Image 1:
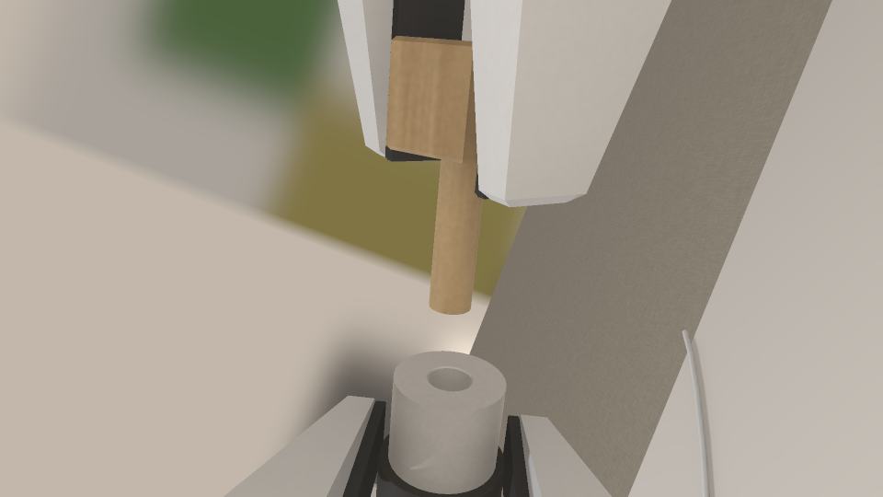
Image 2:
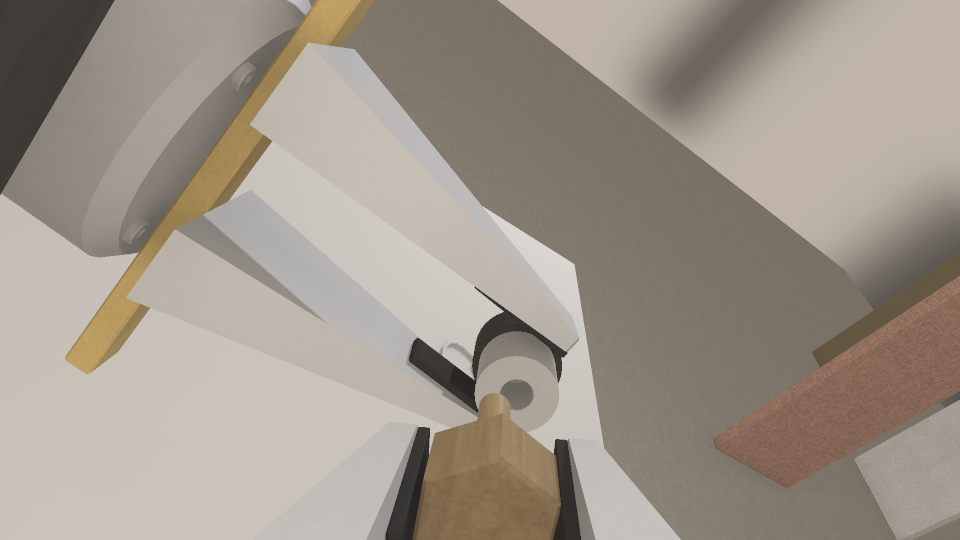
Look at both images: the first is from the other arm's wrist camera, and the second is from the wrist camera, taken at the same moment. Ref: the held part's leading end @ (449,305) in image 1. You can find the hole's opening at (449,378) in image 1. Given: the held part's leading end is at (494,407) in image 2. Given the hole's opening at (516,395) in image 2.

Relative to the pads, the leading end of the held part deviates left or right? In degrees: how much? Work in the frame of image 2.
0.0°

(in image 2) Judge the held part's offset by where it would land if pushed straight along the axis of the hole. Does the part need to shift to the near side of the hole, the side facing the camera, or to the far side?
far

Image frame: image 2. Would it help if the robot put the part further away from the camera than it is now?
Yes

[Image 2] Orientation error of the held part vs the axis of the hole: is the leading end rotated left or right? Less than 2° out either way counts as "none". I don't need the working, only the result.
none
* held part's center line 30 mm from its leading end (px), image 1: (472,68)
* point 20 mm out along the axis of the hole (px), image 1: (462,252)
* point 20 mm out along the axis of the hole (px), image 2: (516,448)
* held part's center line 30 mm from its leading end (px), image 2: (486,514)
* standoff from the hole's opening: 14 mm
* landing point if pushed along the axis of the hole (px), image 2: (497,373)
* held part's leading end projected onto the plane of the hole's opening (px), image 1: (440,399)

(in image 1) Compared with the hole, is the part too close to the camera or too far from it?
Too close

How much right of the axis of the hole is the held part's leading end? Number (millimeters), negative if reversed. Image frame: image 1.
-1

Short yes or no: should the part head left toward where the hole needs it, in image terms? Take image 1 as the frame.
No
